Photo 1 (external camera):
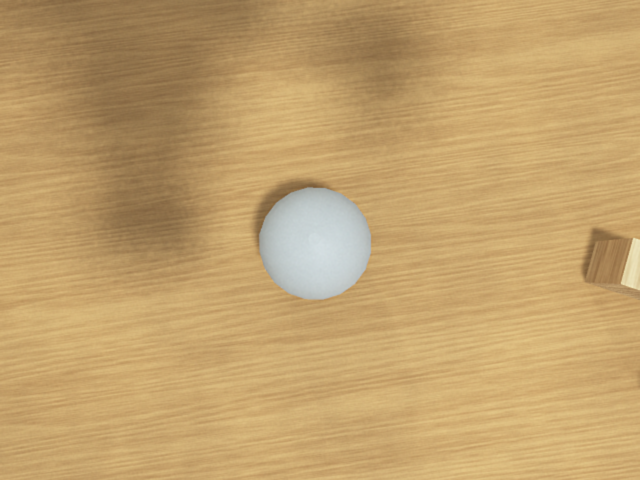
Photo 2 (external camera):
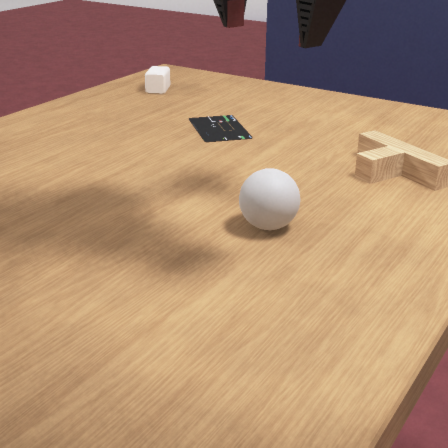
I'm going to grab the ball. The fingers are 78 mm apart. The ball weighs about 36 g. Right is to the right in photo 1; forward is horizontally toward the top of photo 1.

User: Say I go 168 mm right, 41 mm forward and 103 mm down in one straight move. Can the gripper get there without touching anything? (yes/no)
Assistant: yes
